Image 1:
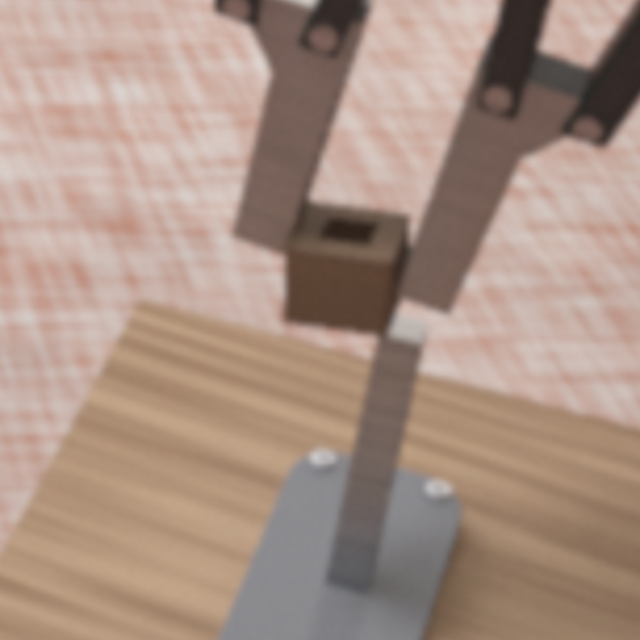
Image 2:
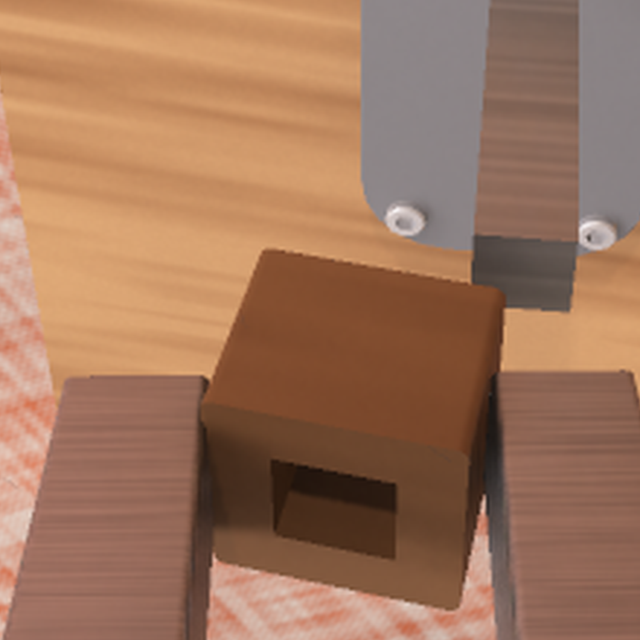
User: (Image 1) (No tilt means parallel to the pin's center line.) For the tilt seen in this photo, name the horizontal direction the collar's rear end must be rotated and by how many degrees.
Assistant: Right, 7°
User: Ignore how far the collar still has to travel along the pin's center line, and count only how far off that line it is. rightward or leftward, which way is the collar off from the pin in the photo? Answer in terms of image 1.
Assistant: leftward
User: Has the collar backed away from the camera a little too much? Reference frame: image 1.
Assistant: No
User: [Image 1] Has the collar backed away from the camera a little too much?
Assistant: No
